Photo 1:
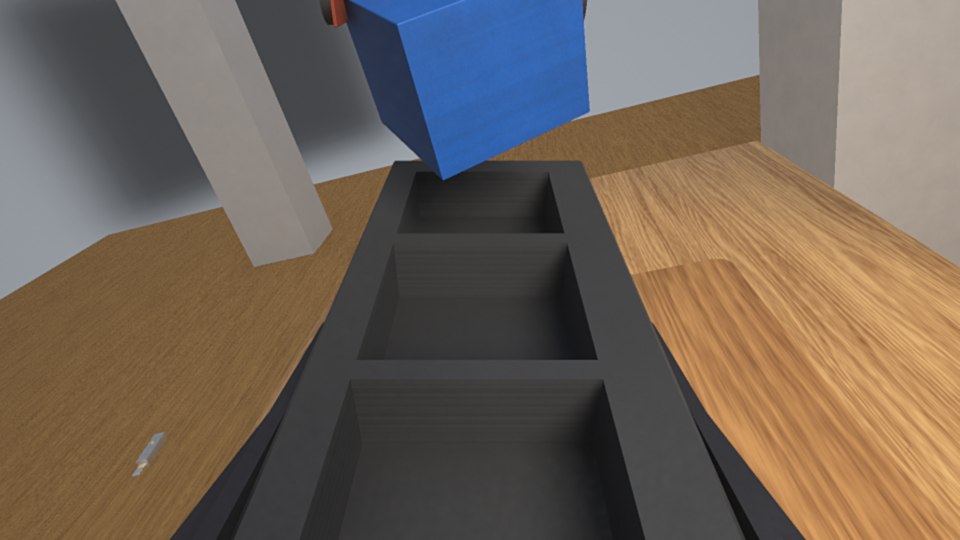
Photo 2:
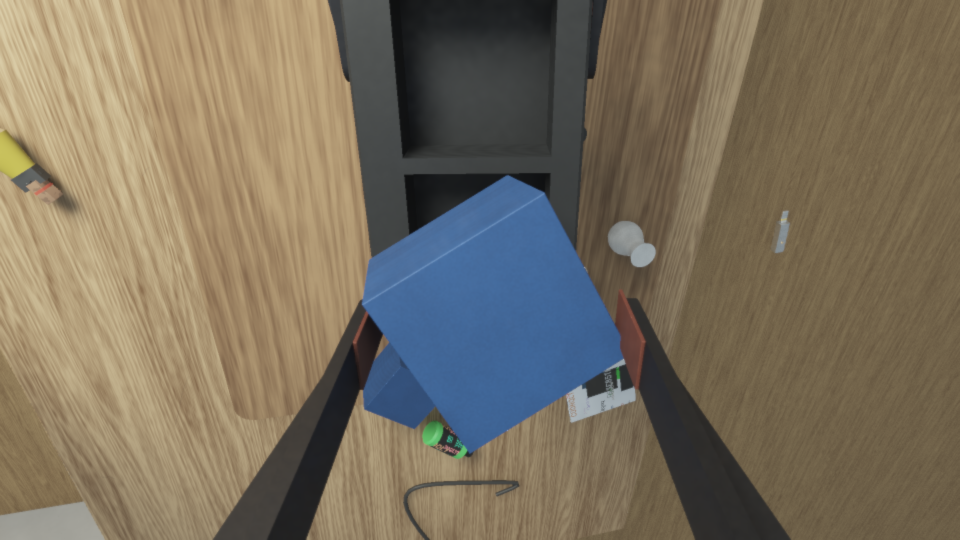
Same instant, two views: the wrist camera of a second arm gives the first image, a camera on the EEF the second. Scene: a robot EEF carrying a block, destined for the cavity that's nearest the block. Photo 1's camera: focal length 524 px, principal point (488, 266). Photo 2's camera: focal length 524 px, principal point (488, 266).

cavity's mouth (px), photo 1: (481, 198)
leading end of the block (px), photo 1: (478, 117)
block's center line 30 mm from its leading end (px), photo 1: (458, 28)
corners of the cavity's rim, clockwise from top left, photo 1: (416, 171), (548, 171), (564, 233), (396, 233)
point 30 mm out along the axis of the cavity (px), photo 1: (480, 116)
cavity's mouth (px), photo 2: (478, 241)
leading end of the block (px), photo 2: (478, 282)
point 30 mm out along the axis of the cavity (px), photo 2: (476, 275)
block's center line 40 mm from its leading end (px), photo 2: (501, 324)
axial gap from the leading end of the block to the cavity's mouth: 28.8 mm
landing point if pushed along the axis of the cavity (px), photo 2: (480, 248)
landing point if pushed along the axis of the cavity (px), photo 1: (479, 195)

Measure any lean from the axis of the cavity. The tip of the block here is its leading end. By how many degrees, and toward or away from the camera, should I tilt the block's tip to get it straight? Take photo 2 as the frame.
11.2 degrees, toward the camera.

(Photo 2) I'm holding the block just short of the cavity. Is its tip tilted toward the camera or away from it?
Away from the camera.

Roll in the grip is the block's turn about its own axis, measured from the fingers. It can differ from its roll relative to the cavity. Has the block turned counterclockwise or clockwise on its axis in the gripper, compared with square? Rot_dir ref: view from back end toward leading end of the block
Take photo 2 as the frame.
counterclockwise

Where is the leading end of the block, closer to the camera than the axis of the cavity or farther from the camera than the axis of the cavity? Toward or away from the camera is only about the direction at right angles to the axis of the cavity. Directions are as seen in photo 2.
farther

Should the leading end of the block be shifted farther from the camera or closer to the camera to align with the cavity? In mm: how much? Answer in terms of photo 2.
closer, 3.0 mm

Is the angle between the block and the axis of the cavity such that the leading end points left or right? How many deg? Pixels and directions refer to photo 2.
left, 10.1 degrees

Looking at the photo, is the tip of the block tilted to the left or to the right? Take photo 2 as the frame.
To the left.

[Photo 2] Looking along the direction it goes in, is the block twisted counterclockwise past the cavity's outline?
Yes.

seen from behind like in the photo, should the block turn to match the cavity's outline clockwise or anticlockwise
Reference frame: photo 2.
clockwise

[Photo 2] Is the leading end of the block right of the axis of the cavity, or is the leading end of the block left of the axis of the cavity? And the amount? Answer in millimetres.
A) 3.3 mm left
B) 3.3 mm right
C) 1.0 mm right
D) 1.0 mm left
C

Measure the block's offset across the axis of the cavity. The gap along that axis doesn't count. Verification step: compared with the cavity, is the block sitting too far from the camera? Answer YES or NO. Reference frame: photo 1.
YES

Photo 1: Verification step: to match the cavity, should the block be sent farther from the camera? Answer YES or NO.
NO

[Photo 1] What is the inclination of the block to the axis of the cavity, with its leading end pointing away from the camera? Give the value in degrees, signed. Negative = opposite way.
10.1
